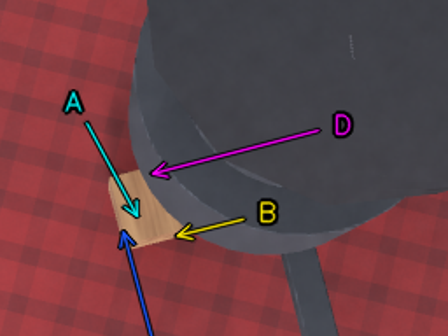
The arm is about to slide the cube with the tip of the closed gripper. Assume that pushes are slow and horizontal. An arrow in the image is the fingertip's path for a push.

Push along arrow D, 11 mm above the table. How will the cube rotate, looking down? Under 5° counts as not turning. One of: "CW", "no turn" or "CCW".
CCW
